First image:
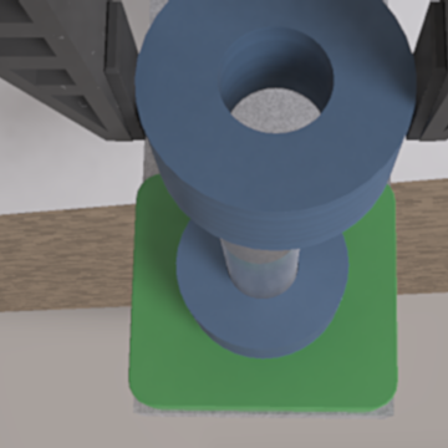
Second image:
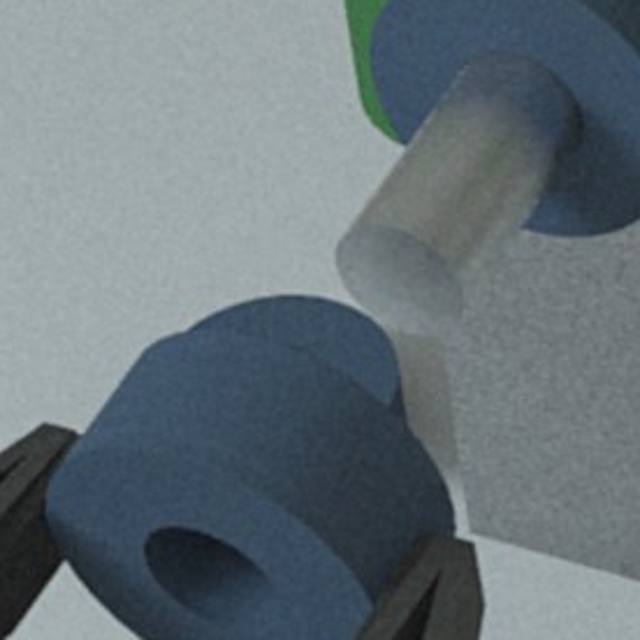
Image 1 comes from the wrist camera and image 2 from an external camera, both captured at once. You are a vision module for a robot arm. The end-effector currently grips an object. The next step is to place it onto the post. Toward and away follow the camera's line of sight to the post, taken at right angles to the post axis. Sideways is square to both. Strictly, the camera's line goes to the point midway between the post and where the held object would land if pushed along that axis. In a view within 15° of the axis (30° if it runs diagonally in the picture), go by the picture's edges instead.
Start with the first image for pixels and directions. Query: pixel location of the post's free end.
(259, 222)
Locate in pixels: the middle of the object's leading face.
(275, 134)
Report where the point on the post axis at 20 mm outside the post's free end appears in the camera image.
(257, 189)
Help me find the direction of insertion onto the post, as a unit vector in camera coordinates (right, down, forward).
[0.00, 0.16, 0.99]
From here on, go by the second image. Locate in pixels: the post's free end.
(399, 280)
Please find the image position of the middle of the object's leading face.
(291, 461)
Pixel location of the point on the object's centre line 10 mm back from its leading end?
(250, 524)
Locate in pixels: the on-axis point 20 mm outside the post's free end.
(320, 393)
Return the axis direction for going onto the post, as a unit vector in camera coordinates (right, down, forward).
[0.40, -0.66, 0.64]
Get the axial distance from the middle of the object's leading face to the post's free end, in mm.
23.8 mm
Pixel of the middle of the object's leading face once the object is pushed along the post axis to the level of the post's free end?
(384, 326)
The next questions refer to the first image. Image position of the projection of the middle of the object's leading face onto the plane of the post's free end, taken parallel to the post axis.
(275, 182)
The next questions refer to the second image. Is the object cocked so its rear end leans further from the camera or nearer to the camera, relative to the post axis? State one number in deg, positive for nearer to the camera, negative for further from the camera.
-2
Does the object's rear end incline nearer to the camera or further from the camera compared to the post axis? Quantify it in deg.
further, 2°
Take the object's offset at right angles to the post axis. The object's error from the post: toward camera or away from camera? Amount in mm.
Away from camera, 8.9 mm.
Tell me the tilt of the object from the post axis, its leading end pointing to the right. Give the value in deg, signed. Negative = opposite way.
-1
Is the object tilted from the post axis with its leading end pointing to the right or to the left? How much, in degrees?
left, 1°
